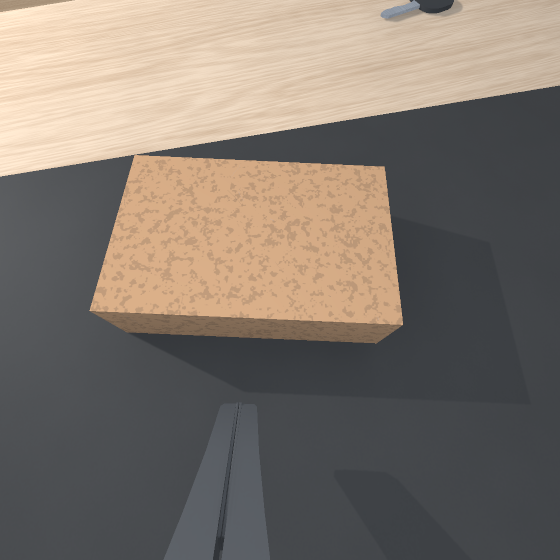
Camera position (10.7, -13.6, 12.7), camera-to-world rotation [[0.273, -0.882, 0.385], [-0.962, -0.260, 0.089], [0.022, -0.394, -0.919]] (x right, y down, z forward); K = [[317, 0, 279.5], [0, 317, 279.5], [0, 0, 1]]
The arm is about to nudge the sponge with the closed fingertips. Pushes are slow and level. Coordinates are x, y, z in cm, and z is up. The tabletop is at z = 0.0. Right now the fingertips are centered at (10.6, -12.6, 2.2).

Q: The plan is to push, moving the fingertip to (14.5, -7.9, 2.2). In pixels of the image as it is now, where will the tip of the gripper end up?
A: (152, 259)

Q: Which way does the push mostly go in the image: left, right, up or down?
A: up

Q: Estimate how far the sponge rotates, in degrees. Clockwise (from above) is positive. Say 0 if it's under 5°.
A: 22

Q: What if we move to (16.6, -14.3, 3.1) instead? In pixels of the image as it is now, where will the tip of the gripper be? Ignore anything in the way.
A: (342, 242)

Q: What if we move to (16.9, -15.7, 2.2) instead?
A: (373, 258)

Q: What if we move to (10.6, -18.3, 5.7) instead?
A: (510, 495)

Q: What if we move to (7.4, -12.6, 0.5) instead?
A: (210, 517)

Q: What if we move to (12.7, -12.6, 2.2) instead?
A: (260, 341)

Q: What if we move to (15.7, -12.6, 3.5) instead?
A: (285, 248)
